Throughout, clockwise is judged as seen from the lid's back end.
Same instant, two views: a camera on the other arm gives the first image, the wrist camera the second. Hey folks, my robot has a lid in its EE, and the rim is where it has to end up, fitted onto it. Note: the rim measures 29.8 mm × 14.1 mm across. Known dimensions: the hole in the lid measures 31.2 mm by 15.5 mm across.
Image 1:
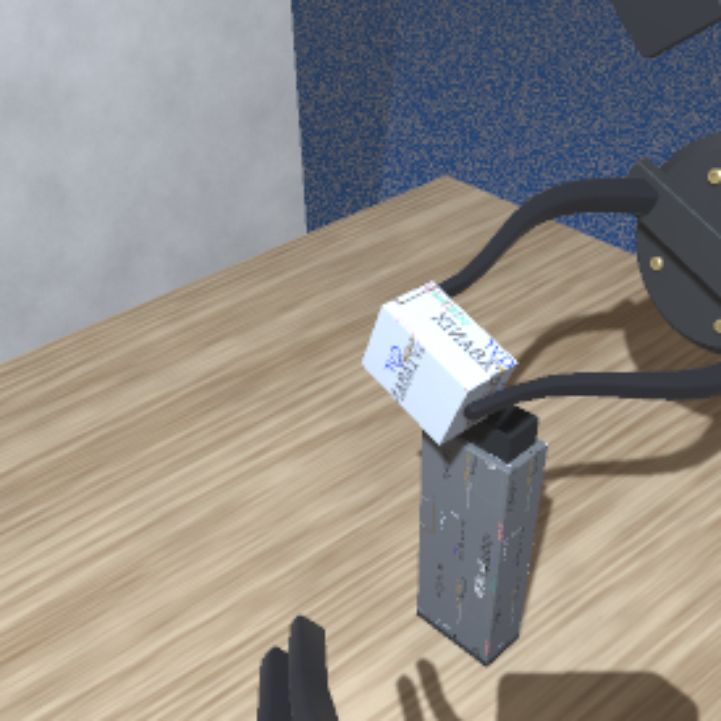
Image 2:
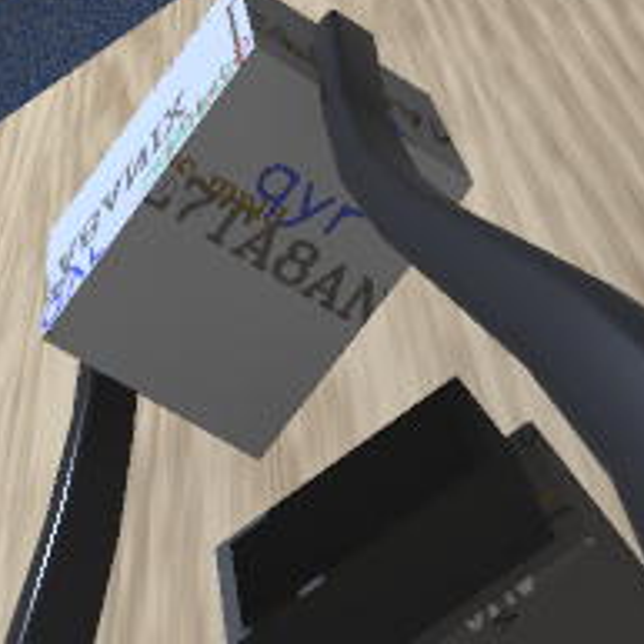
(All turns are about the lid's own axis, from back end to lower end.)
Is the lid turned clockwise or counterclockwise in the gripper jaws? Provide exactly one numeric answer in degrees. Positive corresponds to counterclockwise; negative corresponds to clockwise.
7
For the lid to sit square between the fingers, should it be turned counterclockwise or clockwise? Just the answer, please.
Clockwise
